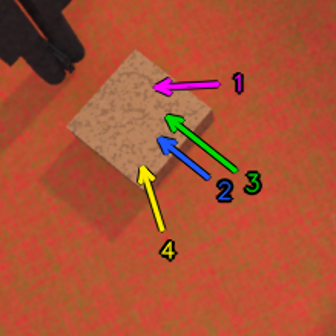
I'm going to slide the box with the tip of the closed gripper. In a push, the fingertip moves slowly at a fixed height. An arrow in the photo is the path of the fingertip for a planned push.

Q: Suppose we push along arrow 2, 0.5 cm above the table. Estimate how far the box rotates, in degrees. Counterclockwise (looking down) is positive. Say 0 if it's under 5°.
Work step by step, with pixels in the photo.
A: The push goes from (207, 177) to (160, 139).
In the photo, it goes mostly left.
The center of mass is at (142, 123).
The push's line passes through the center of mass.
Pushing left, through the center of mass, slides it with almost no turn.
Answer: 0
